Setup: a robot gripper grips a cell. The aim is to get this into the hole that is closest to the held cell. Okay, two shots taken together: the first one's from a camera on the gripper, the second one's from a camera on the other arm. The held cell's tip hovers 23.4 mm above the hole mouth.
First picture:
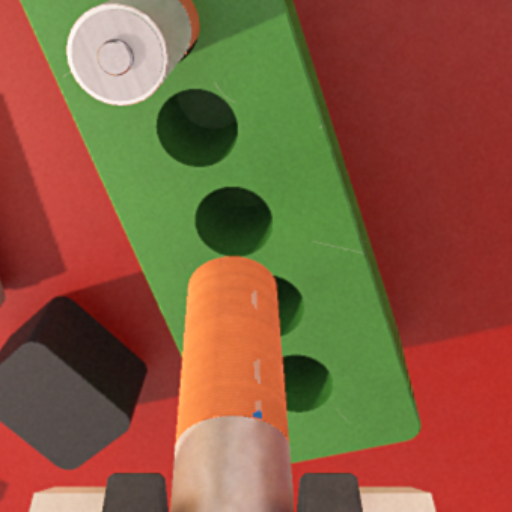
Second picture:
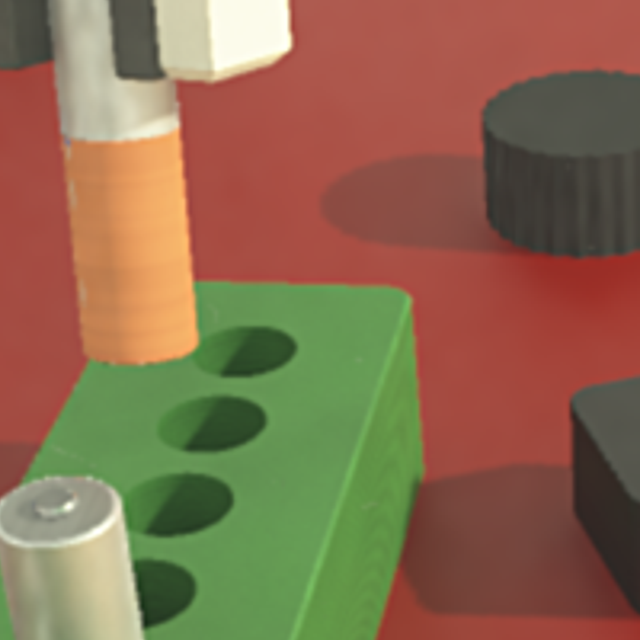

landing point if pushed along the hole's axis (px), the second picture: (163, 501)

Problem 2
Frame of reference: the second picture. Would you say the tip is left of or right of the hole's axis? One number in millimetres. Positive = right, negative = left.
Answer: -1.5

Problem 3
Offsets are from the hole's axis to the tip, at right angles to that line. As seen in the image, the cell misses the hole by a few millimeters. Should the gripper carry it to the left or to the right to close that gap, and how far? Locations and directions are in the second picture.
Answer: To the right, 1.5 mm
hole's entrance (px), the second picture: (175, 504)

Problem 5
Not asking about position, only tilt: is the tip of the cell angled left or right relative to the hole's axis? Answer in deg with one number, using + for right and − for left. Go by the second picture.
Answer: -3

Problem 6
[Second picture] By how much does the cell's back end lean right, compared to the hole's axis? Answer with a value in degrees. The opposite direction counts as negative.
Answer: 3
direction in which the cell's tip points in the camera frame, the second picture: [0.02, 0.94, 0.35]
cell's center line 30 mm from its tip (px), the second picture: (119, 117)

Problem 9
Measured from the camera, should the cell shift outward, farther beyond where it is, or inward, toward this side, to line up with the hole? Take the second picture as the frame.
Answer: Inward

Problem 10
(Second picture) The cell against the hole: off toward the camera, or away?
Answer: away

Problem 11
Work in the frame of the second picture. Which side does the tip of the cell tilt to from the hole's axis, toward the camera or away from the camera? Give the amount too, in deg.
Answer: toward, 12°

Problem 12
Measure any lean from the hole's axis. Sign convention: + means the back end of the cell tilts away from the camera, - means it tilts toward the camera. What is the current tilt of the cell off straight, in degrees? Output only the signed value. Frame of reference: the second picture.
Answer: +12
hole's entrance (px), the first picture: (233, 222)
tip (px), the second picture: (140, 349)
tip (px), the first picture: (232, 288)
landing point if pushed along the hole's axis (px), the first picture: (243, 222)
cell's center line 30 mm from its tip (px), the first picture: (232, 461)

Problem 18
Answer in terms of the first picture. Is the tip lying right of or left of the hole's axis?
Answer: right

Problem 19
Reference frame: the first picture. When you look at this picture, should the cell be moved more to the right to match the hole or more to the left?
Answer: left
